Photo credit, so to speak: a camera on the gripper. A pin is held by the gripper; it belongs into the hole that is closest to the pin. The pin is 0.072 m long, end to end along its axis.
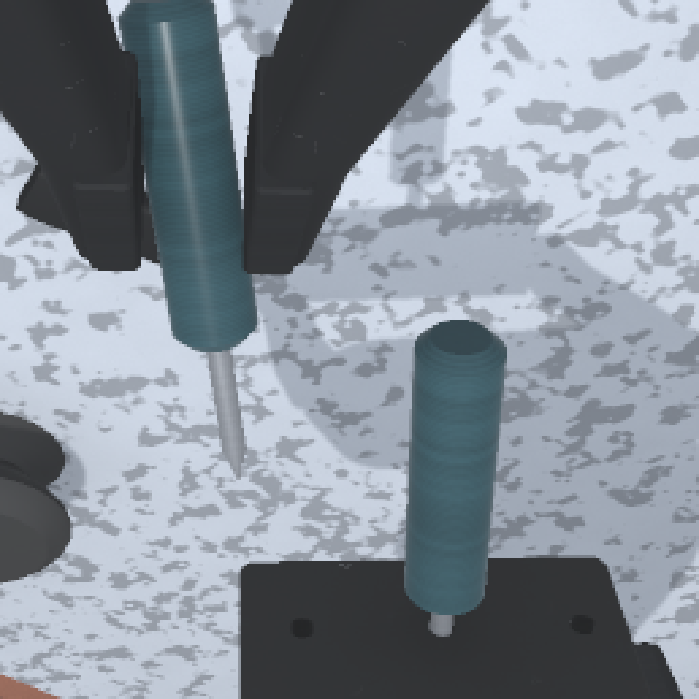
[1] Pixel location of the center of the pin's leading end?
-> (238, 478)
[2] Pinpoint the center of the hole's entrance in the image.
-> (302, 628)
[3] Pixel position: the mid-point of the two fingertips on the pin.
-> (192, 213)
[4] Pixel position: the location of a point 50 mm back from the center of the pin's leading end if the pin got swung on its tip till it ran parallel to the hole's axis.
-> (223, 177)
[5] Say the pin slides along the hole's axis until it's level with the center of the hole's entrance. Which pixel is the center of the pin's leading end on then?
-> (245, 618)
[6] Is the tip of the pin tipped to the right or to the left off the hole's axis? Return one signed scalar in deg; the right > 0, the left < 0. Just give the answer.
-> 5
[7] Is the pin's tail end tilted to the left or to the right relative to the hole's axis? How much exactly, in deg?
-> Left, 5°
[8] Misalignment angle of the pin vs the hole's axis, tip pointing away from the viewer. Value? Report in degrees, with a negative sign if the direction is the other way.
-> -8
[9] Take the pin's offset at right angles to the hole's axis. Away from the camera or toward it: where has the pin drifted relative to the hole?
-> Away from it
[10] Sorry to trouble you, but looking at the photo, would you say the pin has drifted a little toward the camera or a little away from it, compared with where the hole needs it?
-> away
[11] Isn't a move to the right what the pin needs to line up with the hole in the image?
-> Yes
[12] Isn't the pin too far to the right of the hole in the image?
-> No
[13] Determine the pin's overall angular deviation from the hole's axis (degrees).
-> 9°
